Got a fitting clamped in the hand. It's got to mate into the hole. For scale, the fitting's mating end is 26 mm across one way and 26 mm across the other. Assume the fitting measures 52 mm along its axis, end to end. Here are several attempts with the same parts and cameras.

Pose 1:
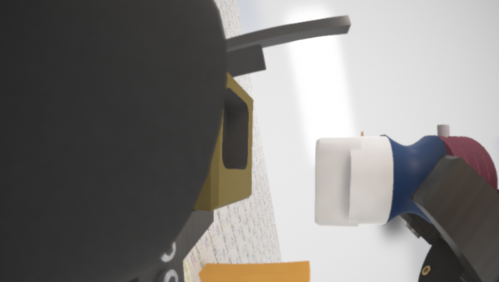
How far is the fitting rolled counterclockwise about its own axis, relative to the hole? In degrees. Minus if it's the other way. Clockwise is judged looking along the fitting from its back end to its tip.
7.3
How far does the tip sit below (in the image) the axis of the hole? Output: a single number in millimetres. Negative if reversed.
15.6
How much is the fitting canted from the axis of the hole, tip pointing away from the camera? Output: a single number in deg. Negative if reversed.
5.1
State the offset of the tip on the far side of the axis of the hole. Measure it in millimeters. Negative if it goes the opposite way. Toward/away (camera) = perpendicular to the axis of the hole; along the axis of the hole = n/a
-1.1
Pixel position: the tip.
x=318, y=177
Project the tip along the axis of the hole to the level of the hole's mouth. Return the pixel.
x=236, y=176

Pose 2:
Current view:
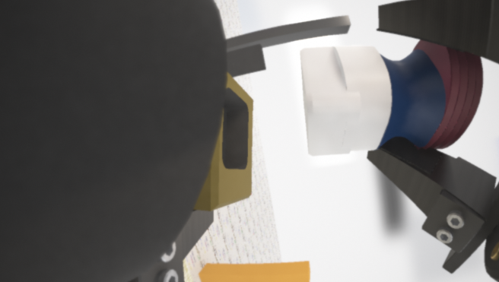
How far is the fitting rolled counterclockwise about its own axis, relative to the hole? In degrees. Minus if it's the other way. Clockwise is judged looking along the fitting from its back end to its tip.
-26.8
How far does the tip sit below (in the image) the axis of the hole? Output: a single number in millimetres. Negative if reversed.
-8.7
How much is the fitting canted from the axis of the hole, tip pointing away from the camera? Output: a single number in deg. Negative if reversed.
-4.6
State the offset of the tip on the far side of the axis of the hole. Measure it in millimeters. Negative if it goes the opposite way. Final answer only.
-7.5
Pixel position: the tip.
x=304, y=102
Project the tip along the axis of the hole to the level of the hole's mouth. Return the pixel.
x=228, y=106

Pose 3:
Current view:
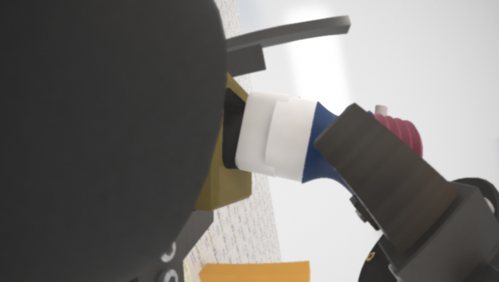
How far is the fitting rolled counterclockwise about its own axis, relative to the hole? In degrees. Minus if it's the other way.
3.7
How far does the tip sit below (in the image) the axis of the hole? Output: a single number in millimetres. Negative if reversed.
0.2
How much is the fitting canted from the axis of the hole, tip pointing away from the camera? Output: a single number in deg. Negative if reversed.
1.9
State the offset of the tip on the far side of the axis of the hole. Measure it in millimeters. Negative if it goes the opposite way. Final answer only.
2.1
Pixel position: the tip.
x=252, y=131
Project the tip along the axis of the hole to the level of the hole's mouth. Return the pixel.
x=239, y=132

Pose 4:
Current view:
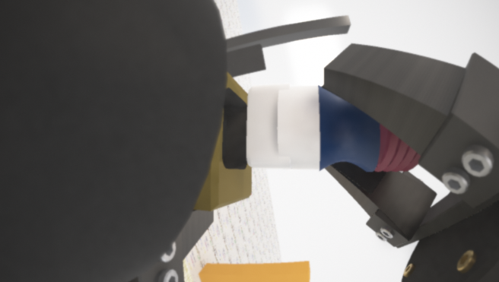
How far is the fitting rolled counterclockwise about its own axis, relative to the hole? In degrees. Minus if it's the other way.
0.0
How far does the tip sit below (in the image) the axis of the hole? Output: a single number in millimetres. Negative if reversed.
-0.1
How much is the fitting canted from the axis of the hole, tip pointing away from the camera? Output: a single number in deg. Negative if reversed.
0.0
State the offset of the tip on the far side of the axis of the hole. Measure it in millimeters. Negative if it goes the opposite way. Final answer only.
0.1
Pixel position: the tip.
x=257, y=130
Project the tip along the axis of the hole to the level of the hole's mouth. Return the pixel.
x=237, y=131

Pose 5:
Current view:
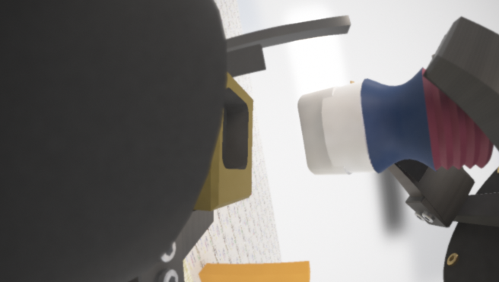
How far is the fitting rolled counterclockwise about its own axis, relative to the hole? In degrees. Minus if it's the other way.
13.3
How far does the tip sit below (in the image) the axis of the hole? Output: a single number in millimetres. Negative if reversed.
0.7
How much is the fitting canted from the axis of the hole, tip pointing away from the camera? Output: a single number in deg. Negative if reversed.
31.6
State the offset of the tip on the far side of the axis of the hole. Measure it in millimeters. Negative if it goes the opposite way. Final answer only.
3.9
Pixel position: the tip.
x=322, y=132
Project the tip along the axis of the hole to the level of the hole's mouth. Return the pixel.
x=240, y=133

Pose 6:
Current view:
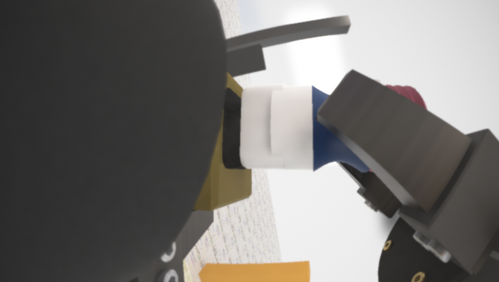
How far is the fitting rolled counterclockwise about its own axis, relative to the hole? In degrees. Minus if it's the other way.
0.0
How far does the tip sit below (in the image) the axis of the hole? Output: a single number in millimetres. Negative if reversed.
0.0
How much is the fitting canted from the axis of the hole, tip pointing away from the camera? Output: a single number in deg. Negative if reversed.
0.0
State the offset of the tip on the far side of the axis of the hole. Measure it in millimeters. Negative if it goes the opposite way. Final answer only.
0.0
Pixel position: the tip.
x=252, y=131
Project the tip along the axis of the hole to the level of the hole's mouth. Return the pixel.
x=237, y=131

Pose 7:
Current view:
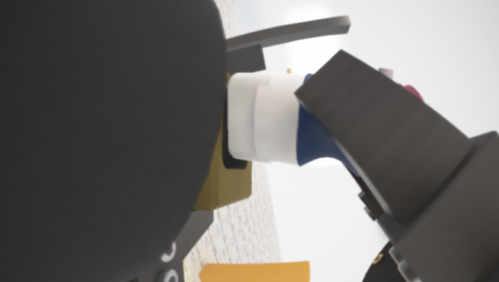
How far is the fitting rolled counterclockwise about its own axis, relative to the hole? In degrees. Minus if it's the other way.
22.0
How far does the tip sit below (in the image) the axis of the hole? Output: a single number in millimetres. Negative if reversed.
-6.5
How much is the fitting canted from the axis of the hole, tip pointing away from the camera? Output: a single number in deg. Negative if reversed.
7.5
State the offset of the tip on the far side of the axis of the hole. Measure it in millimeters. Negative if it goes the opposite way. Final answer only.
-3.0
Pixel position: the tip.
x=246, y=112
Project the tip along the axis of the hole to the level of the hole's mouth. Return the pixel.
x=233, y=113
